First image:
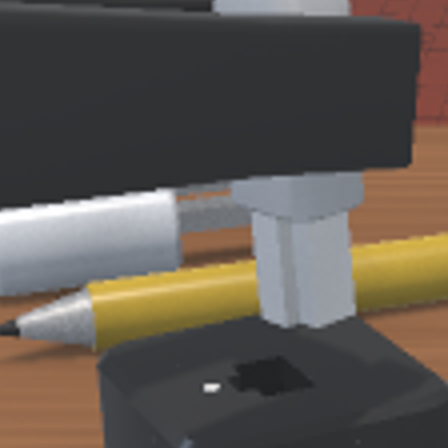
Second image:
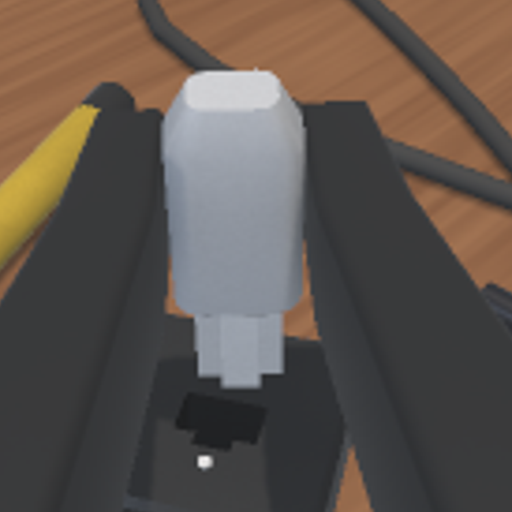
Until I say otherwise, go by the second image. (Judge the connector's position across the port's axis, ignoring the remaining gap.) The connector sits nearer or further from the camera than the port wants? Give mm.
Further, 4 mm.
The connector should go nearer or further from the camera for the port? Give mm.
Nearer, 4 mm.
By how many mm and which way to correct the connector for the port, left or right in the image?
3 mm left
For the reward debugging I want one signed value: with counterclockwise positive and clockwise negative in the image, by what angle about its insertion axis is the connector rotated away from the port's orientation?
16.2°
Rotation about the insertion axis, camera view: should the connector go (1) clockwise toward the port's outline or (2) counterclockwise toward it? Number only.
1
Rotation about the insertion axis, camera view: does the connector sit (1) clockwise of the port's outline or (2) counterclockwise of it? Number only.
2
